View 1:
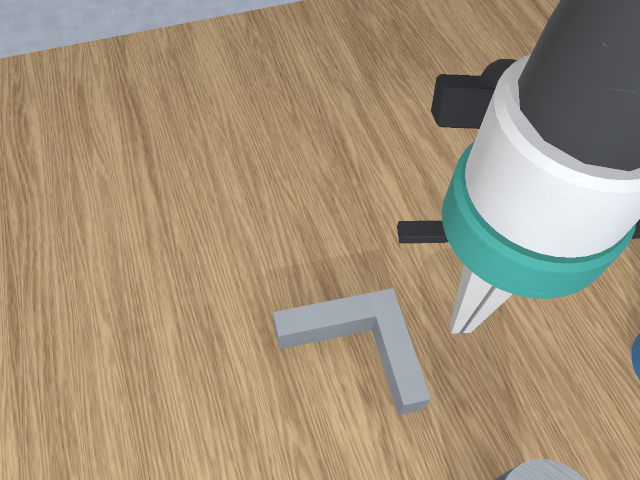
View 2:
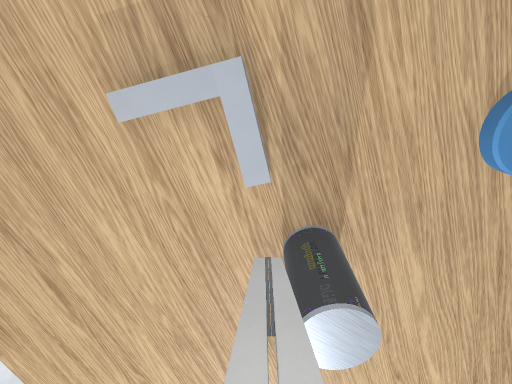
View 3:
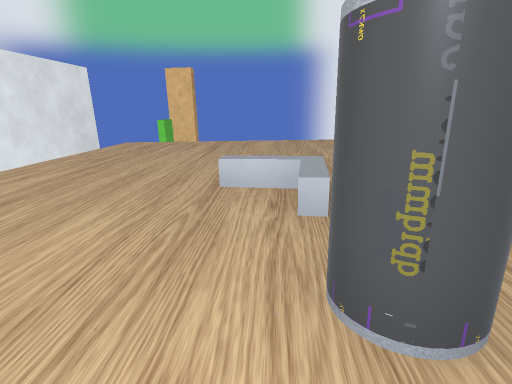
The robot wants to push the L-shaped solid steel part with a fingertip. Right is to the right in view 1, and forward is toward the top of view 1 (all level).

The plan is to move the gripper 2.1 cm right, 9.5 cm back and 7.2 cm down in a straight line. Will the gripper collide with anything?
Yes.
